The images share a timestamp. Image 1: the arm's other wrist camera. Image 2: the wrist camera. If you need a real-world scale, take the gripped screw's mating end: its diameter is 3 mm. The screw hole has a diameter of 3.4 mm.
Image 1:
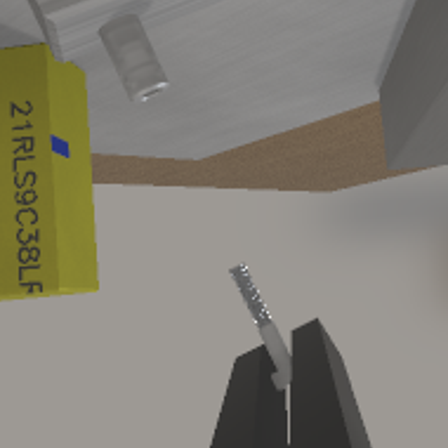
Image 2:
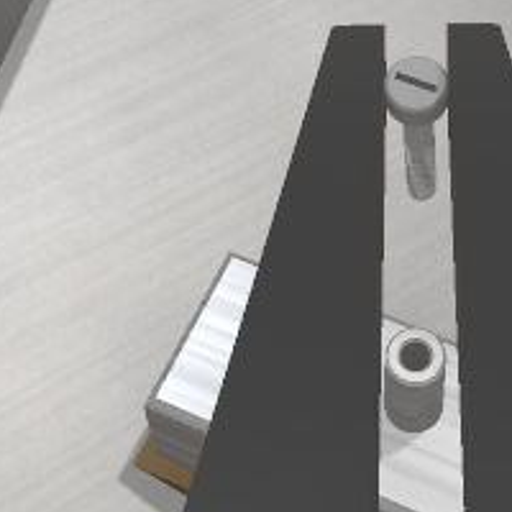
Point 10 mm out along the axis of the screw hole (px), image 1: (177, 150)

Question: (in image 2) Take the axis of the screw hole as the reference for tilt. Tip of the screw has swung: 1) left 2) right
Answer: 2

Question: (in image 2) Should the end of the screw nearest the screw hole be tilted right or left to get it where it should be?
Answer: left
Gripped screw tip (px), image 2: (421, 187)
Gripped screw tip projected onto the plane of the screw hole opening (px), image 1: (156, 96)
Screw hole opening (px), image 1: (151, 94)

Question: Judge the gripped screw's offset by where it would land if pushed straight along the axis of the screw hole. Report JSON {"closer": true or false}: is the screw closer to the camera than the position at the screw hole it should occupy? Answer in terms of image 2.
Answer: {"closer": false}

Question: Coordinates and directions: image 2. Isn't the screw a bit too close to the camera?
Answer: No
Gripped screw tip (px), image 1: (236, 266)

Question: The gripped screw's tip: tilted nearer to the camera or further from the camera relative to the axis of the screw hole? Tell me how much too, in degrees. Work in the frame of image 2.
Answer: 5 degrees further

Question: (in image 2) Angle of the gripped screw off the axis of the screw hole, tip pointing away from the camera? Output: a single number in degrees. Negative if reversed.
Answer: 5
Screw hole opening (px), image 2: (415, 355)
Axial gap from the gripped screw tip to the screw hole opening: 30.8 mm
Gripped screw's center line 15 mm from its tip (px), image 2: (417, 114)
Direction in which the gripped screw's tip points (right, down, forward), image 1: [-0.45, -0.88, 0.14]
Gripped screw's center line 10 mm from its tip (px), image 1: (264, 322)
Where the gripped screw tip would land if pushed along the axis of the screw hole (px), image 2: (416, 331)

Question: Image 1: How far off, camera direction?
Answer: 2.7 mm too far from the camera.
